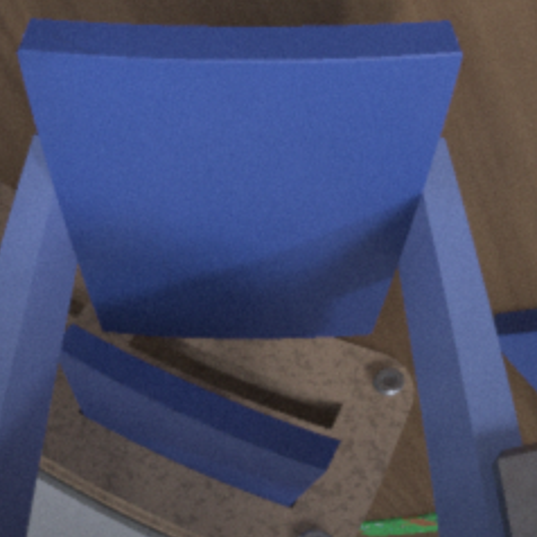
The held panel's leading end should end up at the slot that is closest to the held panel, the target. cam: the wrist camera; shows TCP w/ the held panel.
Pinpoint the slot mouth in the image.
(233, 378)
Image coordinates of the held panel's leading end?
(236, 326)
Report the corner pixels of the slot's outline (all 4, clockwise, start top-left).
(143, 322), (343, 403), (331, 430), (127, 345)
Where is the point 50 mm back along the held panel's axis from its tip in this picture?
(239, 107)
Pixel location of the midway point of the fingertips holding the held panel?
(238, 180)
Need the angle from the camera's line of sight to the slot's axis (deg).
18.1°
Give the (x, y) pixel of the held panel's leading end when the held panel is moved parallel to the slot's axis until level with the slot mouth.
(226, 380)
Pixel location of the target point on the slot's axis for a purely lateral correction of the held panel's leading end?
(244, 323)
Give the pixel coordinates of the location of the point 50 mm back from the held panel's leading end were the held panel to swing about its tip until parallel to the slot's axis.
(270, 119)
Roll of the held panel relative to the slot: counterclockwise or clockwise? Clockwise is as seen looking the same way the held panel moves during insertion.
counterclockwise
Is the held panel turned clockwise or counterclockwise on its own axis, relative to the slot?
counterclockwise
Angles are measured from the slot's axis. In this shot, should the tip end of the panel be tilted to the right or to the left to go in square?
It should be tilted to the left.
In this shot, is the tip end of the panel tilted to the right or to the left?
It's tilted to the right.
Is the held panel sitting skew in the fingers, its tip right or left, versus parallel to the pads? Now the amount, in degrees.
0.0°
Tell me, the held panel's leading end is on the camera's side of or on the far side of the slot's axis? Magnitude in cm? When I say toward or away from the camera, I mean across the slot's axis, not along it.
camera's side, 0.1 cm
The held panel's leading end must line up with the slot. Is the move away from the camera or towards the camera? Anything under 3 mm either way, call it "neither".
neither
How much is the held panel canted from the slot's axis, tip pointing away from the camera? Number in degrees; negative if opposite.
-1.1
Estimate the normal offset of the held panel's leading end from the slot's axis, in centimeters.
0.1 cm
